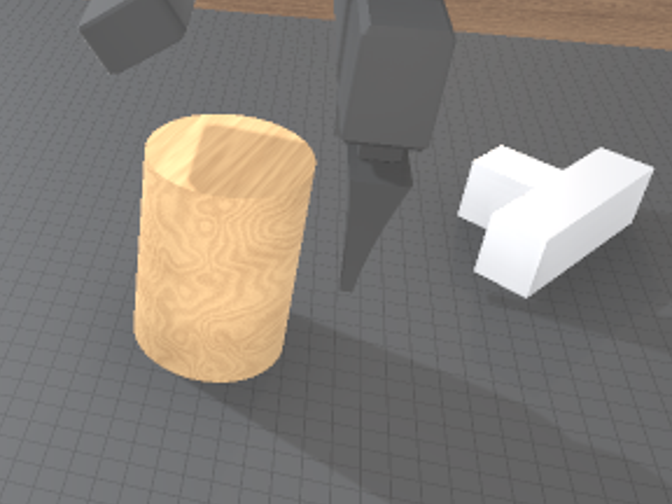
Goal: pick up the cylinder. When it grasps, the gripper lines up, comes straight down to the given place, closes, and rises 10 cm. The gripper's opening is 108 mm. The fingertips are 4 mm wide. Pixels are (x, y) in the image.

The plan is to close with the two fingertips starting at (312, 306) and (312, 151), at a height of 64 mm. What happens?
A finger catches its edge, and pushes it aside.
